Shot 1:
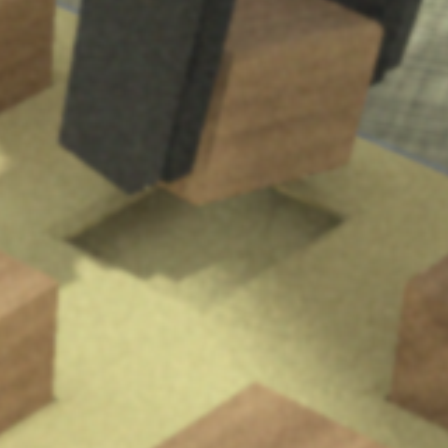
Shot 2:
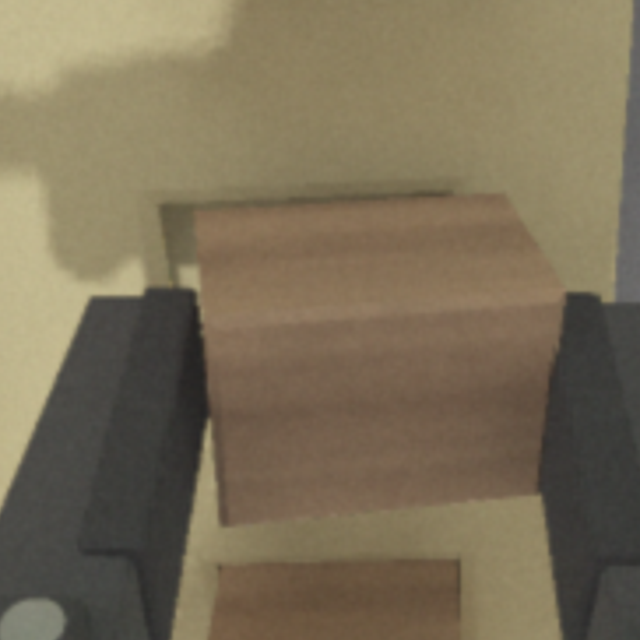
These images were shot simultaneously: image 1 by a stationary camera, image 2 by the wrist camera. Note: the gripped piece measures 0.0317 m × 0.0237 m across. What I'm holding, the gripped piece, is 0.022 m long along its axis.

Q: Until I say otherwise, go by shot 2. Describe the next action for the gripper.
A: Tilt the gripped piece's back end 10.9° left, pivoting on its leading end. Roll it 3.8° counterclockwise, as seen from its back end. Move the gripped piece 4 mm left and 5 mm to the far side. Then push it straight in.
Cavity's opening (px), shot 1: (206, 222)
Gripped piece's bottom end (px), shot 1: (209, 154)
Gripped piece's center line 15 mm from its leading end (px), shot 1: (232, 55)
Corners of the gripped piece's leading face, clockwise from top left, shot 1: (79, 141), (220, 107), (338, 167), (197, 205)
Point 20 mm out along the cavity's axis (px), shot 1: (218, 95)
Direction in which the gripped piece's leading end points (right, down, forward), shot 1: [-0.15, 0.89, 0.43]
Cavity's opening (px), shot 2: (312, 299)
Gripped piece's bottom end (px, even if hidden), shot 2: (350, 298)
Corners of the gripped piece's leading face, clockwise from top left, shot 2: (203, 215), (492, 197), (478, 371), (216, 393)
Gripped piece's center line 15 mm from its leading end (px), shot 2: (374, 376)
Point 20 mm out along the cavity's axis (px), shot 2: (300, 398)
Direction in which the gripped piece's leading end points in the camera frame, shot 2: [-0.16, -0.52, 0.84]
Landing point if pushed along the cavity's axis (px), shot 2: (352, 267)
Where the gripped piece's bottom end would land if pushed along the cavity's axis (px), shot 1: (205, 198)
